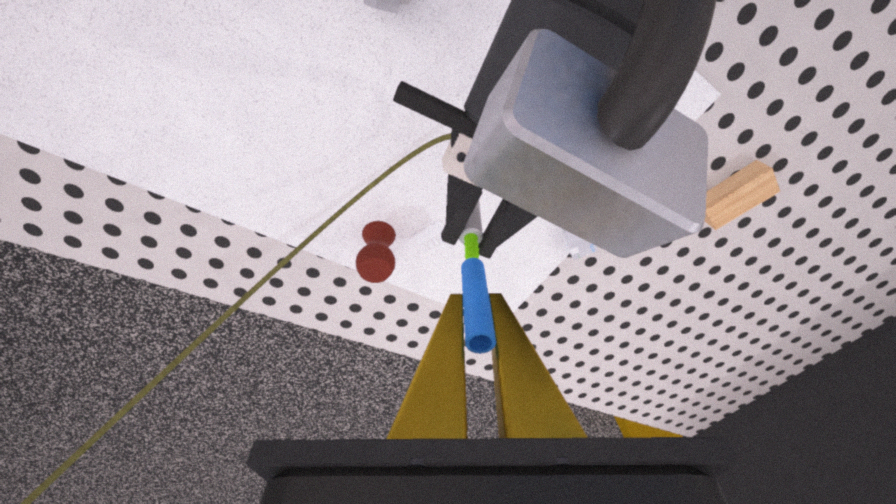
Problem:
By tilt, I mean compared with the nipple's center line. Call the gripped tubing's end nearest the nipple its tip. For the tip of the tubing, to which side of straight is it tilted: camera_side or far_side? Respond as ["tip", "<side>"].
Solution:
["tip", "far_side"]
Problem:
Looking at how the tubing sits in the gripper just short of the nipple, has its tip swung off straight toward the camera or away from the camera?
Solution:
Its tip has swung 11° away from the camera.
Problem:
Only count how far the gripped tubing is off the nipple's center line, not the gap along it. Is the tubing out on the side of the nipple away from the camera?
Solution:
No
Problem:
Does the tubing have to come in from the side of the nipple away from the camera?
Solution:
No
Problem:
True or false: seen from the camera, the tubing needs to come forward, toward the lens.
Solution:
False
